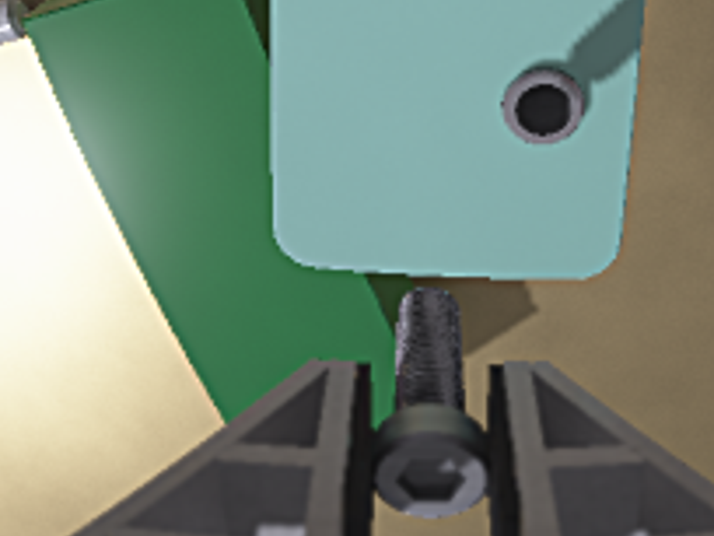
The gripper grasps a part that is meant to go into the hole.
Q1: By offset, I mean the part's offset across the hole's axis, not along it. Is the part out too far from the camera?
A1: Yes
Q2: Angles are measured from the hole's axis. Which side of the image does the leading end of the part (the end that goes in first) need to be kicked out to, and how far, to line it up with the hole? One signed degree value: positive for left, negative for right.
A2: -2°
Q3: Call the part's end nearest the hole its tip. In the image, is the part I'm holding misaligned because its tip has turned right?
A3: No
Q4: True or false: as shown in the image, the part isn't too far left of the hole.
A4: False
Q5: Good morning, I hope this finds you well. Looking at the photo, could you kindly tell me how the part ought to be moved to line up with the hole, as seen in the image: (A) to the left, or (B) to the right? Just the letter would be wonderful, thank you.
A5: B
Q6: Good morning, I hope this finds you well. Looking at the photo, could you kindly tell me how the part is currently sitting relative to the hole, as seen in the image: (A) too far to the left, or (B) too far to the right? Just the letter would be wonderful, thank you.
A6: A
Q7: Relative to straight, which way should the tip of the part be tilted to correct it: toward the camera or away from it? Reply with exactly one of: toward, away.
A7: toward
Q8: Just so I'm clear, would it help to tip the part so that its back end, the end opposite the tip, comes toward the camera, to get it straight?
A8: No
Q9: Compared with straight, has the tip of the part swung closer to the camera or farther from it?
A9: farther
